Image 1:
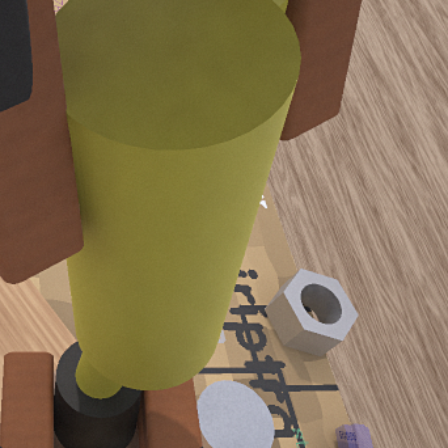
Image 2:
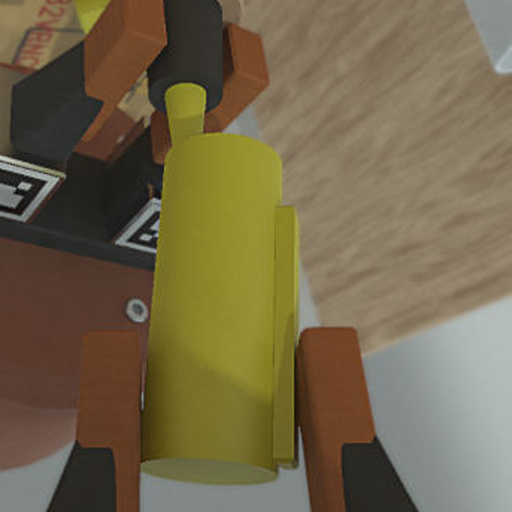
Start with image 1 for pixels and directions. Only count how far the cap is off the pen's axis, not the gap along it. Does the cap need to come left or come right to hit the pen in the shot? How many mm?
Left, 5 mm

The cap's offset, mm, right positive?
5 mm

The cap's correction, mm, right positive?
-5 mm

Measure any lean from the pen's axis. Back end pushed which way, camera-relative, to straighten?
Away from the camera.

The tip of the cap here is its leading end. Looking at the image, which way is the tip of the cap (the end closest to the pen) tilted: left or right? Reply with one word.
right

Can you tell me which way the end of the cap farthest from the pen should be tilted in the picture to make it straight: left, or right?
Right

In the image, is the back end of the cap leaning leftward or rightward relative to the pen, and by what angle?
Leftward, 4°

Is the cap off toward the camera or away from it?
away

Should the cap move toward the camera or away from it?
toward

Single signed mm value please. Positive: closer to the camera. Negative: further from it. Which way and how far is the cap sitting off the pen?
-3
